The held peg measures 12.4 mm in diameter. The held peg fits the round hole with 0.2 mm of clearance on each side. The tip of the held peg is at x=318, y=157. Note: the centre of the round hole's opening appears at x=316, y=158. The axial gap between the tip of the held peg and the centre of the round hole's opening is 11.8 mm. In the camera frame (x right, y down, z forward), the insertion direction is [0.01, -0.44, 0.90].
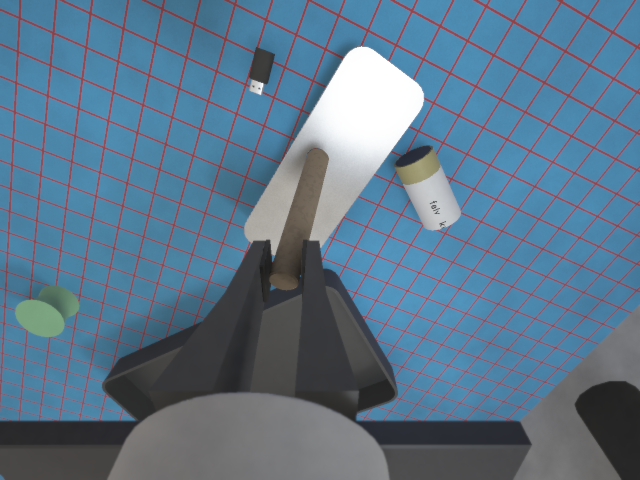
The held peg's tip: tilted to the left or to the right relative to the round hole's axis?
Right
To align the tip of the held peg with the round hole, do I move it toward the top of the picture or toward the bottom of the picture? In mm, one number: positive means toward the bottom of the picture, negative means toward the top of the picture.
+3.5
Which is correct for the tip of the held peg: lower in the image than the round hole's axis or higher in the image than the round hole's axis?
Higher
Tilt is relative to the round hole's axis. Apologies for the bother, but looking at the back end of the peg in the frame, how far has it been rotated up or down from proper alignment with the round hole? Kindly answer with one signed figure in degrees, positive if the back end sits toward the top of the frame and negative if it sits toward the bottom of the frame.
-21°
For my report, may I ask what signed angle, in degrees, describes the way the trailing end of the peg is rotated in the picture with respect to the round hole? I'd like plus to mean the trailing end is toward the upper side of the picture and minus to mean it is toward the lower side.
-21°
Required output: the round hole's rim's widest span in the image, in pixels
21 px
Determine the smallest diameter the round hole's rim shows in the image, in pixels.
21 px
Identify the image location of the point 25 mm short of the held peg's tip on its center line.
x=310, y=185
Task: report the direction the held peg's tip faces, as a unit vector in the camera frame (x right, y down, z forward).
[0.16, -0.73, 0.67]
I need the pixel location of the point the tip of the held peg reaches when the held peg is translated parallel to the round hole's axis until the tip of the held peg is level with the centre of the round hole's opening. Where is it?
x=318, y=152
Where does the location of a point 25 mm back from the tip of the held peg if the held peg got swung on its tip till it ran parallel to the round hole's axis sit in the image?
x=317, y=169
